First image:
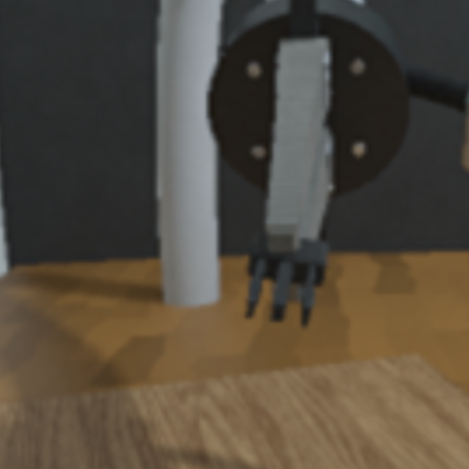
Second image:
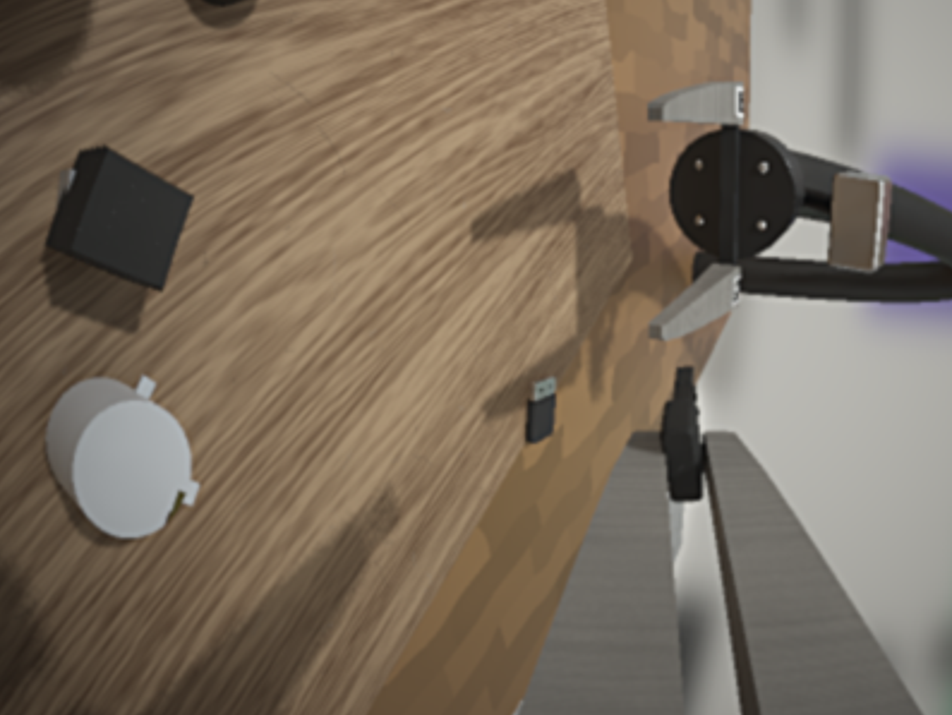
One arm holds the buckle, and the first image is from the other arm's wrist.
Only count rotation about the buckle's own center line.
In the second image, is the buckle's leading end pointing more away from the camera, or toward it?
away
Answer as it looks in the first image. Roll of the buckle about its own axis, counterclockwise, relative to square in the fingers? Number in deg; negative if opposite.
-10.1
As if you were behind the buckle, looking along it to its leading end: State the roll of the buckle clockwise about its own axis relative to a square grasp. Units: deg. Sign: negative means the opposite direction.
-10.1
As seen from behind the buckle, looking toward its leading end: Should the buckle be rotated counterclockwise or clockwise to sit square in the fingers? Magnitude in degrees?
clockwise, 10.1 deg
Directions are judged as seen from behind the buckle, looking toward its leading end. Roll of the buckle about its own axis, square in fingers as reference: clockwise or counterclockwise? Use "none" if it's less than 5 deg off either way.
counterclockwise
